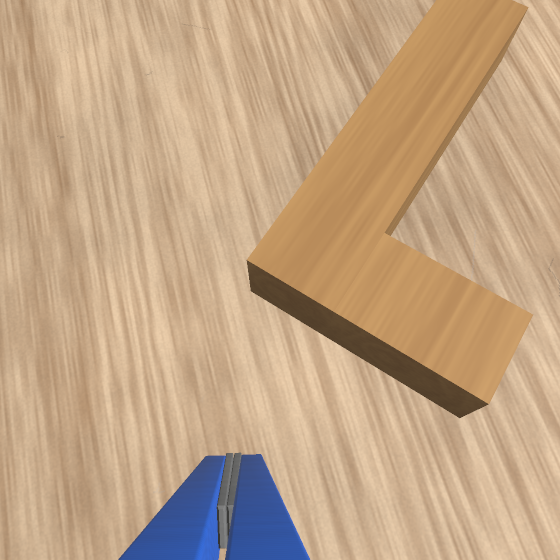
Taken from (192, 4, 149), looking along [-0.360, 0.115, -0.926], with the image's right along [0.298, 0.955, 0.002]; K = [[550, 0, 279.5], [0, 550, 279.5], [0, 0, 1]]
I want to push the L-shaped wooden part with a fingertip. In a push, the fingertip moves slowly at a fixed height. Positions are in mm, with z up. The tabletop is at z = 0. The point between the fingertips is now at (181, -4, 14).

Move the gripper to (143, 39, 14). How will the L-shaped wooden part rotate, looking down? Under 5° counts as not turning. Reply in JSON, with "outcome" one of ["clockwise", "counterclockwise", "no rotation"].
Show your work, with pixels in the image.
The push goes from (234, 470) to (350, 273).
In the image, it goes mostly up.
The center of mass is at (401, 185). Projected to the push's height, it's at (403, 179).
The push's line passes through the center of mass.
Pushing up, through the center of mass, slides it with almost no turn.
Answer: {"outcome": "no rotation"}

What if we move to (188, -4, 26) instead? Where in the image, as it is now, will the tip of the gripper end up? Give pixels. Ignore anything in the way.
(239, 498)
